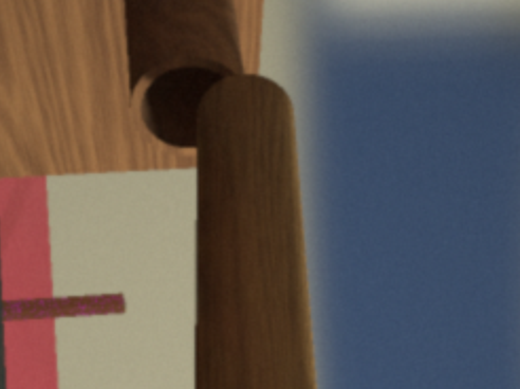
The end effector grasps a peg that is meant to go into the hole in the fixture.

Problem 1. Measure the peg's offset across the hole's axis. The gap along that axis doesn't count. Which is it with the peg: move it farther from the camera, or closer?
Move it farther from the camera, 1.5 mm.
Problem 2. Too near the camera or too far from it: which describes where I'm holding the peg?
Too near the camera.
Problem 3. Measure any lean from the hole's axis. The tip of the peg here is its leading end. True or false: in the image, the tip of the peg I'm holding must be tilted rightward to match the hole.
False
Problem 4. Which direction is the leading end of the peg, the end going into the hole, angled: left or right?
right
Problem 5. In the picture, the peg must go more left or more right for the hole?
More left
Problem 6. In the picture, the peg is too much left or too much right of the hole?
Too much right
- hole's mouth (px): (190, 109)
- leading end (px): (245, 118)
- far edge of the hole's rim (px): (196, 147)
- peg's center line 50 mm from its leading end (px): (252, 307)
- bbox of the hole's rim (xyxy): [140, 66, 238, 148]
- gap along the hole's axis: 6.4 mm
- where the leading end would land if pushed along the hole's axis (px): (242, 96)
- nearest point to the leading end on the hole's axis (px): (192, 131)
